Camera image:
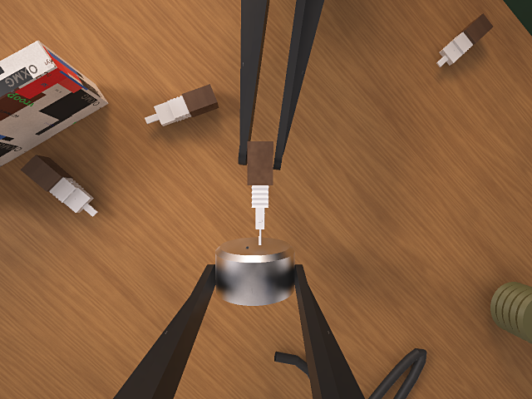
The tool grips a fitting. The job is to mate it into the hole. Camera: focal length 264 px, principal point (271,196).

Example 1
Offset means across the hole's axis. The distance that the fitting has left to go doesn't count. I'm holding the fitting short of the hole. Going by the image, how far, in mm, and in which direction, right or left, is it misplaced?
6.7 mm, right
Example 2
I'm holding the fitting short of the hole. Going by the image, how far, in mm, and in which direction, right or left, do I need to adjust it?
6.7 mm, left
